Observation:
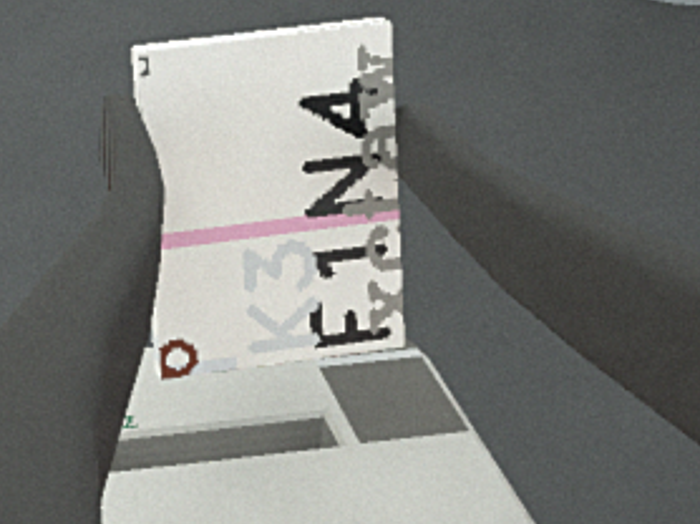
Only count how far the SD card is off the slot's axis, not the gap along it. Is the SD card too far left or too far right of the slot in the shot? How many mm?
Right, 6.1 mm
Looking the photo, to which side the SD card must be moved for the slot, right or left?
Left
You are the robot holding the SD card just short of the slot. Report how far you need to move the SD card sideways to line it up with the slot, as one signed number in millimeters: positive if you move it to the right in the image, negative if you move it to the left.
-6.1 mm
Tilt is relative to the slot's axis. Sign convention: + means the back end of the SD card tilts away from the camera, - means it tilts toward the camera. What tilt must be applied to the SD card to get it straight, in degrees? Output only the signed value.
-18
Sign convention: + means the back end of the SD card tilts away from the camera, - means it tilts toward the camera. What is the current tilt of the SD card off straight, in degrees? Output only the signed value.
+18
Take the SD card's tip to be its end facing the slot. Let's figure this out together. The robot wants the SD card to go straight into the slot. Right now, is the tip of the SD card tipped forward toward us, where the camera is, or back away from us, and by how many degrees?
Forward toward us, 18 degrees.
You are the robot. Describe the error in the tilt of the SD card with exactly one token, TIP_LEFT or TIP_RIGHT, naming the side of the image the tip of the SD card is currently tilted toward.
TIP_RIGHT
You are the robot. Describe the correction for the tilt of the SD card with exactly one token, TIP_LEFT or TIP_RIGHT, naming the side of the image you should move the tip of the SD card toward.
TIP_LEFT
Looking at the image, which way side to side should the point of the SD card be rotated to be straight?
Left
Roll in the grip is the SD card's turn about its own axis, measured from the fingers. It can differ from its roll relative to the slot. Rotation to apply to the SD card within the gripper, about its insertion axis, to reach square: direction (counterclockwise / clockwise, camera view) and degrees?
clockwise, 9°
